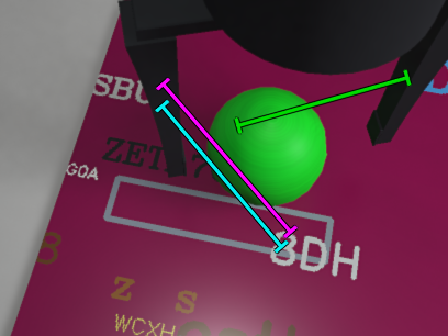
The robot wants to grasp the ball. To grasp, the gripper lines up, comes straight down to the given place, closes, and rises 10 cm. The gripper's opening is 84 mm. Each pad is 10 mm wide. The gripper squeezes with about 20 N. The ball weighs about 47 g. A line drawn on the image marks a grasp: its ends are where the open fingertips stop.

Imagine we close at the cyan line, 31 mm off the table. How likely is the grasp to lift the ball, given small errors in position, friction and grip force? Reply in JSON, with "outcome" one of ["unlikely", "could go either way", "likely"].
{"outcome": "unlikely"}
